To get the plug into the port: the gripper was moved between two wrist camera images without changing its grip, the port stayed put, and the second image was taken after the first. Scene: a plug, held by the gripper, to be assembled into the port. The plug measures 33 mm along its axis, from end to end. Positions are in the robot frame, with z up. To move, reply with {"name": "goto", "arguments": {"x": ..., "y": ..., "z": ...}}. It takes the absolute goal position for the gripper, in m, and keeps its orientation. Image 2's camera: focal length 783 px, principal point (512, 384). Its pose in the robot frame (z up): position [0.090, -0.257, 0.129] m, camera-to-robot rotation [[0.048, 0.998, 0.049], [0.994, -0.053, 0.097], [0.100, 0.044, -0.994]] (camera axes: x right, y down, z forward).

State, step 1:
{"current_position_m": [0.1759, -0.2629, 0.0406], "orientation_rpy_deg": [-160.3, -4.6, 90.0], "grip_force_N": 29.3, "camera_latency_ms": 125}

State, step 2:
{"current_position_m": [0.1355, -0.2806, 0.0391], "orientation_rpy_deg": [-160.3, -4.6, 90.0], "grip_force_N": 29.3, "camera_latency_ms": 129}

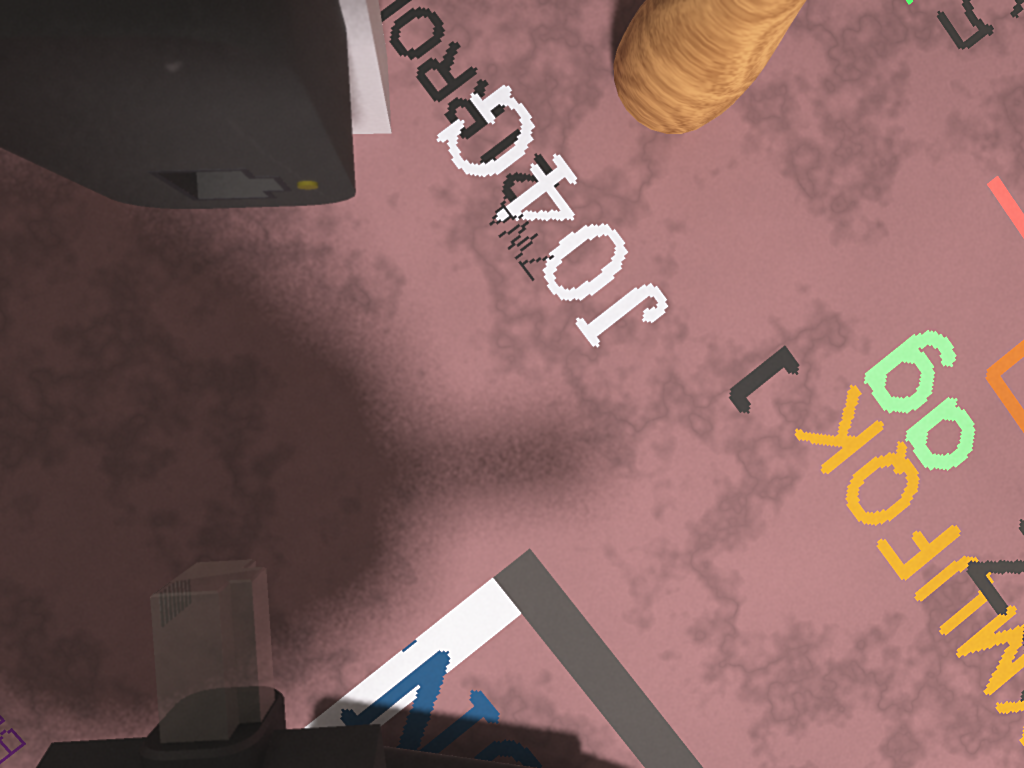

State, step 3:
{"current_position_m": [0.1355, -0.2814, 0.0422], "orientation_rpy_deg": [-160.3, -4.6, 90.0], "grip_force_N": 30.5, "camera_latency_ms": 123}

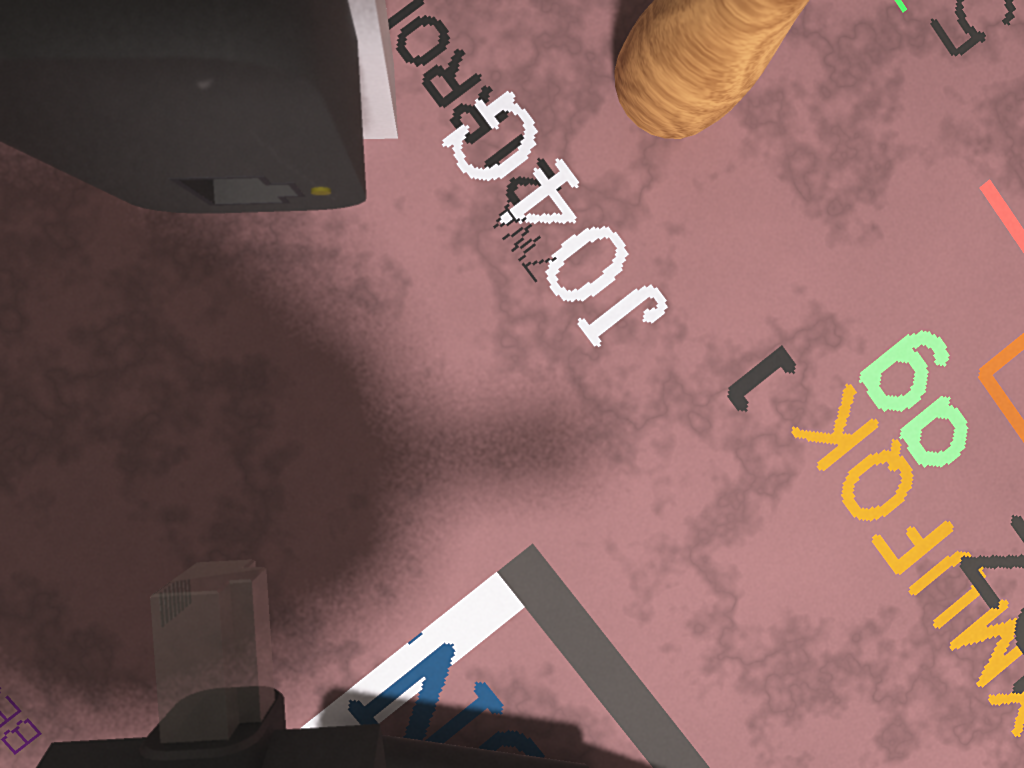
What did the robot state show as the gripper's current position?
[0.1355, -0.2814, 0.0422]
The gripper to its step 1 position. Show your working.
Now at [0.1355, -0.2814, 0.0422]
Move by [0.0404, 0.0185, -0.0016]
x: 0.1355 + 0.0404 = 0.1759
y: -0.2814 + 0.0185 = -0.2629
z: 0.0422 - 0.0016 = 0.0406
=> {"name": "goto", "arguments": {"x": 0.1759, "y": -0.2629, "z": 0.0406}}
